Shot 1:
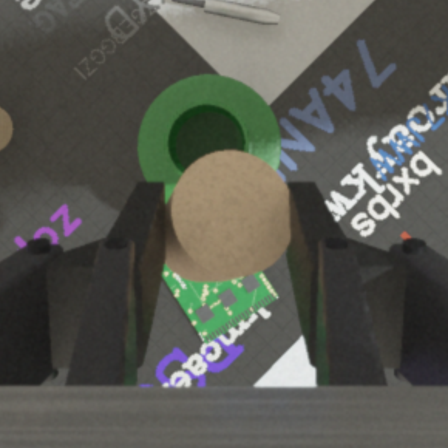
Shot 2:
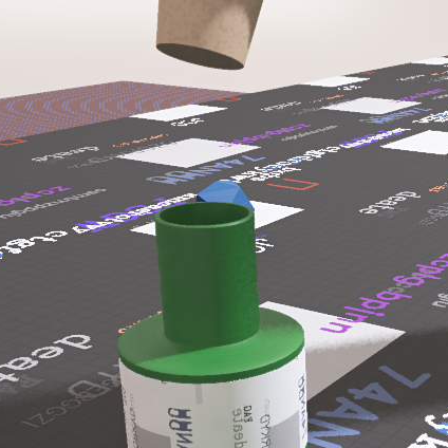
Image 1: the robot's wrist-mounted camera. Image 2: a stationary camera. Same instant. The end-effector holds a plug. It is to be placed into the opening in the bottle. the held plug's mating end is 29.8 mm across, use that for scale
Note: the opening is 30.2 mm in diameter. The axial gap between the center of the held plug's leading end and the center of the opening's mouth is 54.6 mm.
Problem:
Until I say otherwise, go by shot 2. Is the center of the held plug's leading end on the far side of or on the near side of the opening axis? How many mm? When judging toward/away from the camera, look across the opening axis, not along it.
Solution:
near side, 30.6 mm
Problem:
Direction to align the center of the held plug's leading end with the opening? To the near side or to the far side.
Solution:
far side
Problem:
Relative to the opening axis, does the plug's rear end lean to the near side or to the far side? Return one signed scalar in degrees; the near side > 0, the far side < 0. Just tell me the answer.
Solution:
-17
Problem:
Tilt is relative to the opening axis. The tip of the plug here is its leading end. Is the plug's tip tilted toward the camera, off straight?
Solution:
Yes.
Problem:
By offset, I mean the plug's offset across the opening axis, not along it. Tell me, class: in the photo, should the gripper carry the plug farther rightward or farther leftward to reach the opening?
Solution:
It should carry it farther leftward.
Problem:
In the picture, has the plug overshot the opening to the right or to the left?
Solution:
It has overshot to the right.
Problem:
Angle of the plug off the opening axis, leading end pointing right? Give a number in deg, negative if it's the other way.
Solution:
-13
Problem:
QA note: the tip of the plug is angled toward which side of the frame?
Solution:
Left
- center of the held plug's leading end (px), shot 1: (198, 239)
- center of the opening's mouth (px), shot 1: (206, 143)
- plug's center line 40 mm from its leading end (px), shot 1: (233, 212)
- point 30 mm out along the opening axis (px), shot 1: (204, 140)
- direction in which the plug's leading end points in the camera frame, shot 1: [-0.25, 0.34, 0.91]
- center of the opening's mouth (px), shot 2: (204, 213)
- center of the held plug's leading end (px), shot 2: (200, 57)
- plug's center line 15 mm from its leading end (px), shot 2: (209, 5)
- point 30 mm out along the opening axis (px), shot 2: (198, 124)
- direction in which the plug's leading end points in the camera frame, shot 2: [-0.18, 0.98, 0.03]
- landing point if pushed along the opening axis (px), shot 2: (211, 238)
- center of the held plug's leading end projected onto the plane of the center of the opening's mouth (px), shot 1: (204, 222)
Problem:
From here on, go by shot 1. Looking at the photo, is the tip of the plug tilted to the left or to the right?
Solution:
To the left.
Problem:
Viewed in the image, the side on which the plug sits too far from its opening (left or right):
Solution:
Left
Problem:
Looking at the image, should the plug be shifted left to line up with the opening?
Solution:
No
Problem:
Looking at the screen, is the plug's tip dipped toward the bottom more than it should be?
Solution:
Yes
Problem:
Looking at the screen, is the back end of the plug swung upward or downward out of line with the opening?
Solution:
upward
